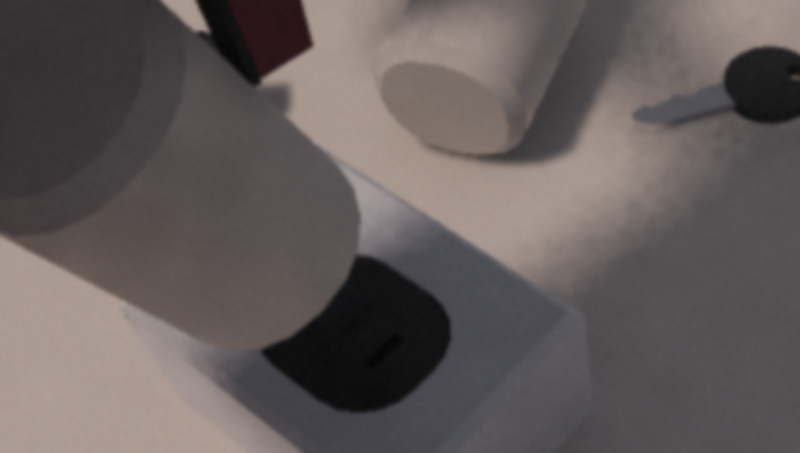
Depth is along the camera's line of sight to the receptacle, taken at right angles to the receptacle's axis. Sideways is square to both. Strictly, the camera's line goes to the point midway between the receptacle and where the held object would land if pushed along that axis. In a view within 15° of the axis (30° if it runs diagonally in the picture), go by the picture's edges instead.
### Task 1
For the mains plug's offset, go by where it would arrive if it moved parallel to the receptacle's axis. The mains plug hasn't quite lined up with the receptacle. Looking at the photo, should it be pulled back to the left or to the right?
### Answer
It should be pulled back to the right.
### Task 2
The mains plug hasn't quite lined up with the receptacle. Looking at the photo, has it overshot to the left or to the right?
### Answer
It has overshot to the left.
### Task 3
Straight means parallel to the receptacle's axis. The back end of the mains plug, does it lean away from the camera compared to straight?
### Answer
No
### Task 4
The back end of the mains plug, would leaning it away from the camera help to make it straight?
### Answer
Yes
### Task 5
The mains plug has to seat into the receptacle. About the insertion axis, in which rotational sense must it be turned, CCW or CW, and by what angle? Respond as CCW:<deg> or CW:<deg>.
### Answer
CCW:10
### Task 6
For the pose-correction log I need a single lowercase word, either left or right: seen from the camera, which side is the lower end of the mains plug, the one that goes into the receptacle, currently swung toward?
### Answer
right
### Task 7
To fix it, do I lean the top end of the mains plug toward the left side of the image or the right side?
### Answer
Right side
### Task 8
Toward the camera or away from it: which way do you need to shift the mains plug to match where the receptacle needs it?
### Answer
Toward
